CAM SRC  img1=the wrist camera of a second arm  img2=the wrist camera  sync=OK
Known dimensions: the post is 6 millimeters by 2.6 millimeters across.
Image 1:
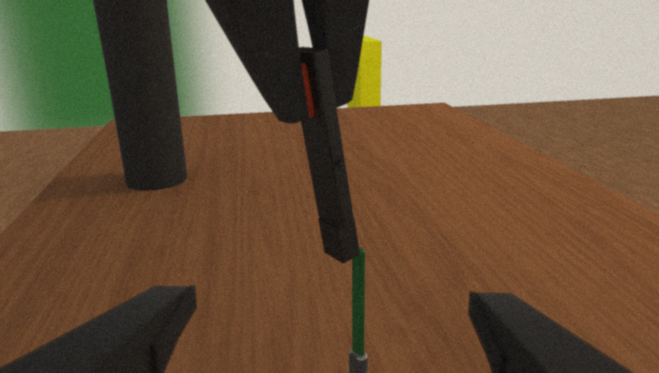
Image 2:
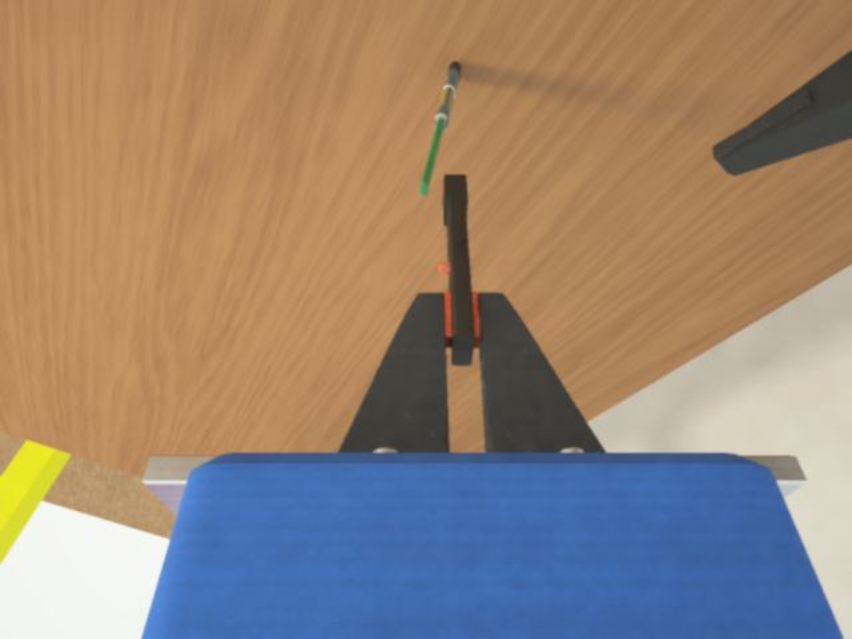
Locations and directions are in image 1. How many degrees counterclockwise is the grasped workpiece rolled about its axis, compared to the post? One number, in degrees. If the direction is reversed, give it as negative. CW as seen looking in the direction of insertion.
0
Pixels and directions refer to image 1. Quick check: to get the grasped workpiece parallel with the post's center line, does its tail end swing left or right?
right
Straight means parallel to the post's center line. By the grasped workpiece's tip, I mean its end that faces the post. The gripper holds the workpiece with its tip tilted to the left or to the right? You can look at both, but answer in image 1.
The tip is tilted to the right.
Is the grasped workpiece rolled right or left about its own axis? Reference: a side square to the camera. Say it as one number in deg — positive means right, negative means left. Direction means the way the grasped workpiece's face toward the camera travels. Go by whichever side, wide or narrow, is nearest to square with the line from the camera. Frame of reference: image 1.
33
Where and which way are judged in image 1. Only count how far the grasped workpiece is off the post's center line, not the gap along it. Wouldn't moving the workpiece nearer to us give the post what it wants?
No
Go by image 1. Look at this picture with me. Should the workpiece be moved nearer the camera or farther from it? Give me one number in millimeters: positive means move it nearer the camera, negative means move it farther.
-10.3 mm
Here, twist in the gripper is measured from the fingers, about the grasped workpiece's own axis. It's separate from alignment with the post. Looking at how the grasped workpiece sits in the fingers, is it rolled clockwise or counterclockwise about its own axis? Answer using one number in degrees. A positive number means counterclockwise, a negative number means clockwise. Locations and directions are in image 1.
-1
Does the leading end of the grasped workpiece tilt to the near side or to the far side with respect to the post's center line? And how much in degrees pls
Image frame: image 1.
far side, 4°
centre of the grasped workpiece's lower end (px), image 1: [342, 253]
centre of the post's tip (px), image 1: [358, 248]
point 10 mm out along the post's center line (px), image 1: [358, 222]
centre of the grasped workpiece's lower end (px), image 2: [454, 187]
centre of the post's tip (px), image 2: [423, 189]
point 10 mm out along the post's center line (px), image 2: [419, 206]
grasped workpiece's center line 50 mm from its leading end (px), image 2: [460, 297]
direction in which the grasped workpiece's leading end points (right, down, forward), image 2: [0.00, -0.77, 0.64]
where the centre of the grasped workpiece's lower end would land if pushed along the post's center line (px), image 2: [455, 181]
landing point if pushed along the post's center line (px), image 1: [342, 262]
